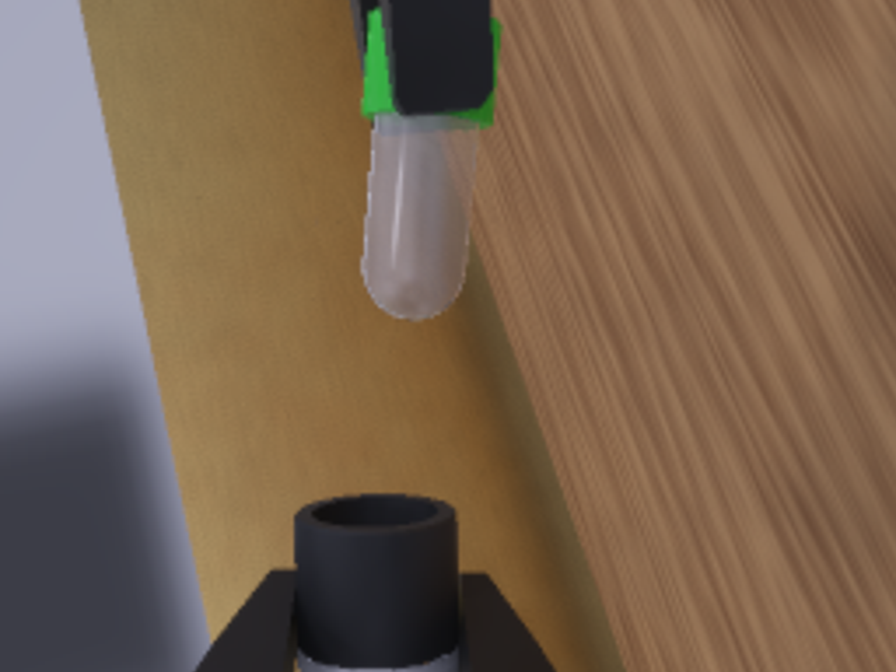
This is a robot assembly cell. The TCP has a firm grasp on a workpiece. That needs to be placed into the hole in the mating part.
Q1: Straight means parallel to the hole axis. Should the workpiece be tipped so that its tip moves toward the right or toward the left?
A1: Its tip should move toward the right.

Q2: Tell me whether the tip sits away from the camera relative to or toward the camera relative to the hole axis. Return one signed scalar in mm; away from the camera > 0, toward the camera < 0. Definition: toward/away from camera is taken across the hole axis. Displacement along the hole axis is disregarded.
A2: 0.2

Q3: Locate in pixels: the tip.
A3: (409, 318)

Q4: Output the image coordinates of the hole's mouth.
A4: (375, 511)

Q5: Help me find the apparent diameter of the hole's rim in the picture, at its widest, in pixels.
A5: 127

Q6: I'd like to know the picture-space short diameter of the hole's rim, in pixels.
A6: 30

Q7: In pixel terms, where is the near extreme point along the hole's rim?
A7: (374, 527)

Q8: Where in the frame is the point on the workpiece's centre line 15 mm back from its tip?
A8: (419, 210)

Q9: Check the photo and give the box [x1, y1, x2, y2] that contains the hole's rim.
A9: [312, 496, 438, 527]

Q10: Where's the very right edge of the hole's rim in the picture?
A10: (438, 509)

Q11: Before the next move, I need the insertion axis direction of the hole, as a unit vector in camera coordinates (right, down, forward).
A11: [0.02, 0.99, 0.10]

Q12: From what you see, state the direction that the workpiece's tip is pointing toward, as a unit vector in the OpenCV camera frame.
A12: [-0.08, 0.99, 0.12]

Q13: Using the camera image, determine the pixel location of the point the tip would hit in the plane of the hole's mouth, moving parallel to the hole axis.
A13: (413, 510)

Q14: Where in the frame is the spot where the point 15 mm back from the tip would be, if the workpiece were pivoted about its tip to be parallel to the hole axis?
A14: (407, 210)
